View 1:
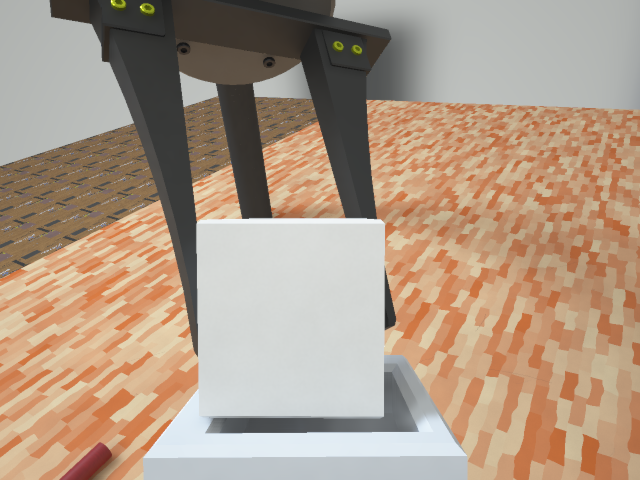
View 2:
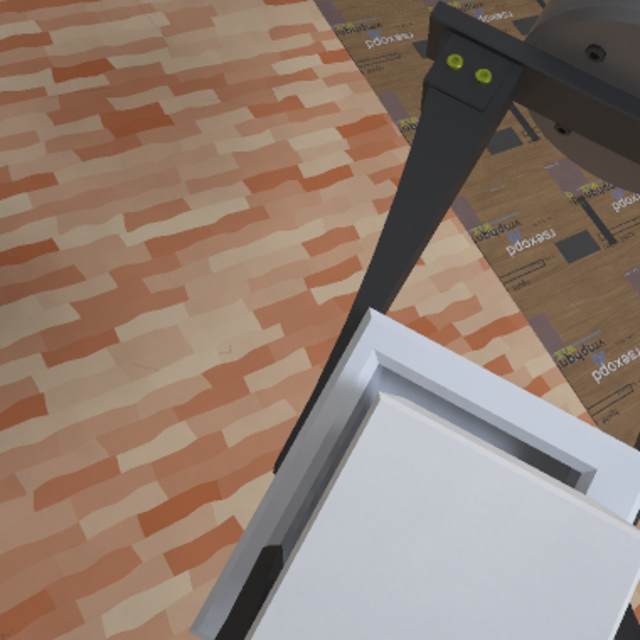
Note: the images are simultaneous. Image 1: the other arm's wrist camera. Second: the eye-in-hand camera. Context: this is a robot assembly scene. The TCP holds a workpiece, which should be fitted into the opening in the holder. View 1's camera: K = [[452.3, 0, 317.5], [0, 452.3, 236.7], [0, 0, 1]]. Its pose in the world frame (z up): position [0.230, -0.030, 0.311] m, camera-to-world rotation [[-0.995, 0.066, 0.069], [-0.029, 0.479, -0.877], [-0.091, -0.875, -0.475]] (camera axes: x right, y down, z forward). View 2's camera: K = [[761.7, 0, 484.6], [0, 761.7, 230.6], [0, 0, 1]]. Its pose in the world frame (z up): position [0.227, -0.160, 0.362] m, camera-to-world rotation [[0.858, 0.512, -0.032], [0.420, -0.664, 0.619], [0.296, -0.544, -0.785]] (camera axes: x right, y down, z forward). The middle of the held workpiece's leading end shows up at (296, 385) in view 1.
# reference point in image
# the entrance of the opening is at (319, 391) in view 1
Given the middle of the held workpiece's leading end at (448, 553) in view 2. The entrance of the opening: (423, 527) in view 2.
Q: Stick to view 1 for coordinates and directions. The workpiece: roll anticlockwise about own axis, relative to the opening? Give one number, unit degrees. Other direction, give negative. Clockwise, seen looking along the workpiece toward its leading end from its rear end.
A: 0

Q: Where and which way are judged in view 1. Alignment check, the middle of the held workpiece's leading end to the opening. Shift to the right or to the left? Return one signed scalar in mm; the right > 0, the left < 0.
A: +6

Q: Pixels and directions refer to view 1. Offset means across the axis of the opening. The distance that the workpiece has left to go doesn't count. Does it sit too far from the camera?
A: Yes.

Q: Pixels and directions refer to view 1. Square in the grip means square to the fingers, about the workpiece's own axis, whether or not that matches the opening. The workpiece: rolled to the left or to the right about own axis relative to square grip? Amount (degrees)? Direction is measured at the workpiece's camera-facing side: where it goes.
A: 28° left

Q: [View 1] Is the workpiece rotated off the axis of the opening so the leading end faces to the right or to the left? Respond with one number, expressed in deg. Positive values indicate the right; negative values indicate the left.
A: -1

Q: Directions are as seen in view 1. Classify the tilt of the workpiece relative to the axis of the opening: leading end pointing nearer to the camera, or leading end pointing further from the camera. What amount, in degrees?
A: 2° further

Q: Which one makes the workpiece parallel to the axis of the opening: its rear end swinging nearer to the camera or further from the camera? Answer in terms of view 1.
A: Further
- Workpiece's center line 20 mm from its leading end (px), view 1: (296, 310)
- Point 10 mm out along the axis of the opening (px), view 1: (319, 353)
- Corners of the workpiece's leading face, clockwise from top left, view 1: (237, 361), (364, 361), (379, 418), (203, 417)
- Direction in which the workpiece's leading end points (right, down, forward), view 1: [0.00, 1.00, 0.05]
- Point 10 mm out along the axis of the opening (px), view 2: (420, 537)
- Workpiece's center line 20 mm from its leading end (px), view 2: (446, 576)
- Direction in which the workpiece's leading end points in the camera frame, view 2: [-0.02, 0.23, 0.97]
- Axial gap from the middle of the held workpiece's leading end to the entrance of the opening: 1 mm
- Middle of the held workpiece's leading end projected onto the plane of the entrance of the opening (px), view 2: (449, 552)
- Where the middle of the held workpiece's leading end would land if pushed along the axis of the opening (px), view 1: (296, 389)

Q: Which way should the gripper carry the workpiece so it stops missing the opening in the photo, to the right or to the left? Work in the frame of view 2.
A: It should carry it to the left.
